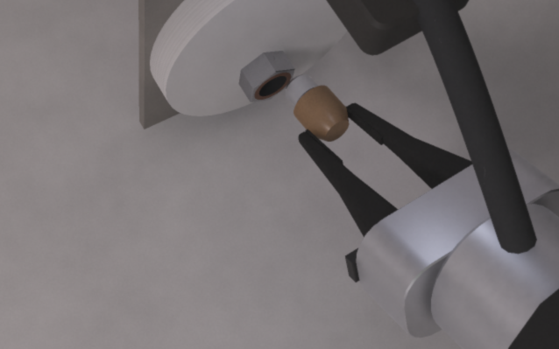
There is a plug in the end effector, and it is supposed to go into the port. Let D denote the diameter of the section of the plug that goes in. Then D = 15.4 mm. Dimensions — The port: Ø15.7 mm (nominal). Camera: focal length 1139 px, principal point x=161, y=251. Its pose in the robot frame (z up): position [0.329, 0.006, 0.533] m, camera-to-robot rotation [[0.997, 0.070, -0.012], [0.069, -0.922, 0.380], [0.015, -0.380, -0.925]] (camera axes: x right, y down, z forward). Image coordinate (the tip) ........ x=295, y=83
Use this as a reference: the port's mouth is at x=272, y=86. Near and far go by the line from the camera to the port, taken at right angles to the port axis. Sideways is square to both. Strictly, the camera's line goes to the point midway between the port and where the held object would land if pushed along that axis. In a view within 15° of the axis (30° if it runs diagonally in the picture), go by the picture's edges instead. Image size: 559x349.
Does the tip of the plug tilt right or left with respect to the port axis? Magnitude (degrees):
left, 7°
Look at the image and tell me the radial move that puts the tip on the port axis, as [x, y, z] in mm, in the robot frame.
[-8.9, -5.5, -0.6]
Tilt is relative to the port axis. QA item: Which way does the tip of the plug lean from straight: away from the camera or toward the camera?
The tip leans 8° away from the camera.
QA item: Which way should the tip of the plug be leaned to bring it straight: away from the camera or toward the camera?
The tip should be leaned 8° toward the camera.
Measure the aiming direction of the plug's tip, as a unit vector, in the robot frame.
[-0.57, 0.80, -0.17]
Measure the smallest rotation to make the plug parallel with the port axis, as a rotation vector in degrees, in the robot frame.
[8, 5, -4]
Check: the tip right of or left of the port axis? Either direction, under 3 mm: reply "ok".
right
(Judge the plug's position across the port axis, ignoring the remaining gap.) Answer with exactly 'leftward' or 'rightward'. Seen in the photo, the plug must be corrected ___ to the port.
leftward
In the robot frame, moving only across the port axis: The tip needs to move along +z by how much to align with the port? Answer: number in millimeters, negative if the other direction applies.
-0.6
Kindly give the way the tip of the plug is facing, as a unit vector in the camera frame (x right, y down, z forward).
[-0.52, -0.72, 0.47]
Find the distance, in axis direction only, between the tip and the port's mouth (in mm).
4.1 mm
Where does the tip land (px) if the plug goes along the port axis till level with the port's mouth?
x=291, y=77
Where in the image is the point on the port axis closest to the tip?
x=276, y=92
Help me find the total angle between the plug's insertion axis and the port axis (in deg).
10°
